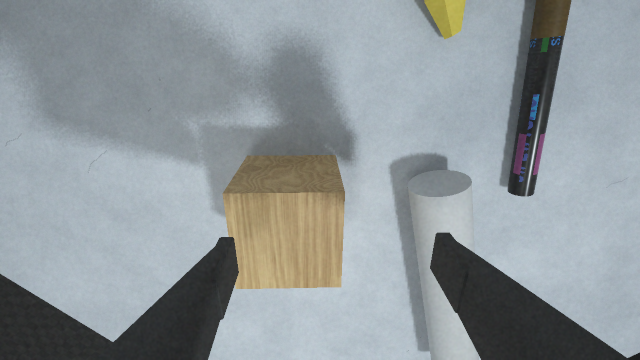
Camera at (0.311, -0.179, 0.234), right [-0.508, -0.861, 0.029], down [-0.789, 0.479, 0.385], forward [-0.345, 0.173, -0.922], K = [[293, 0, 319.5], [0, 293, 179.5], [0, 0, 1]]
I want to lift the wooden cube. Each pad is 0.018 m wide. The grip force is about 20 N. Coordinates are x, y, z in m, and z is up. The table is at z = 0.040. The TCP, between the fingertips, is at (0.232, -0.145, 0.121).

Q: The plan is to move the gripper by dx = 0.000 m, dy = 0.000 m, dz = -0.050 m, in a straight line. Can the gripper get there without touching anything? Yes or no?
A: No

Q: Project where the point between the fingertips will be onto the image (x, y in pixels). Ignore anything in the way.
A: (329, 204)
